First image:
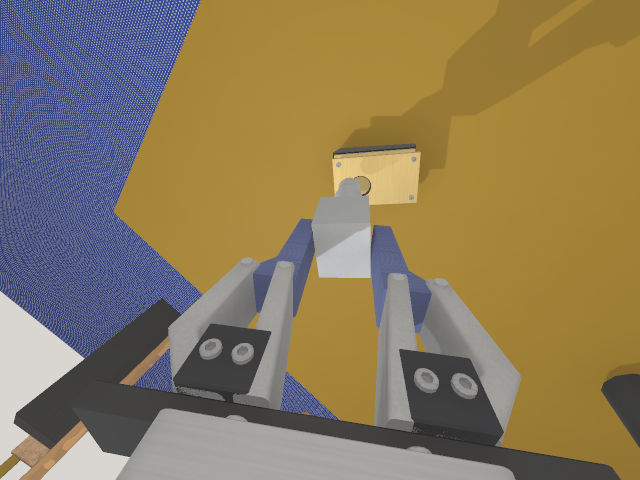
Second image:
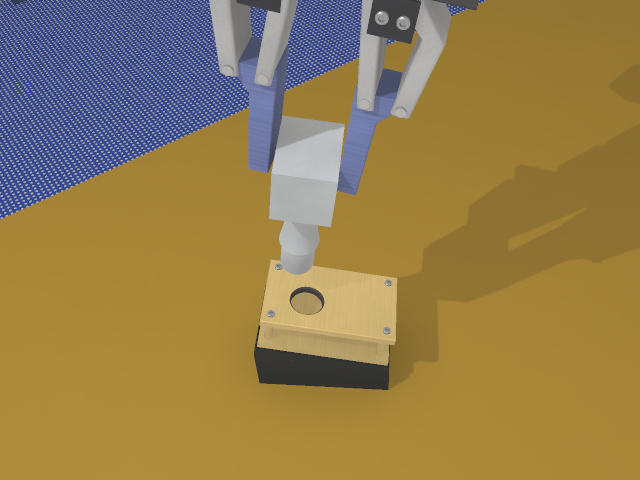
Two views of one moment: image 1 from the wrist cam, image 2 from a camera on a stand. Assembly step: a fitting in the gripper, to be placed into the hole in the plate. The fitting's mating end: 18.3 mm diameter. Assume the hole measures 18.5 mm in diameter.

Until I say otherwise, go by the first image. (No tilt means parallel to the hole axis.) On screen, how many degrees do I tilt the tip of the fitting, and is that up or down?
6°, down

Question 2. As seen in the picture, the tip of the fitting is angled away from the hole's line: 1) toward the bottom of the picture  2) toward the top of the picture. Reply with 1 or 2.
2

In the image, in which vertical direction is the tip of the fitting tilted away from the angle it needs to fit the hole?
Up

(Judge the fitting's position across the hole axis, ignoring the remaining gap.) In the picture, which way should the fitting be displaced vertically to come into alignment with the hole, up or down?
Down

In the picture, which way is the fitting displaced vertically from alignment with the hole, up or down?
Up

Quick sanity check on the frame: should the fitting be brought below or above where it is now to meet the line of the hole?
Below

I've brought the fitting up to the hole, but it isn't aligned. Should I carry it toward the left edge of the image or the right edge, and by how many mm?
The right edge, 9.8 mm

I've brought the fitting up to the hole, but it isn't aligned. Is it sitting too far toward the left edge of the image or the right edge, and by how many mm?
The left edge, 9.8 mm
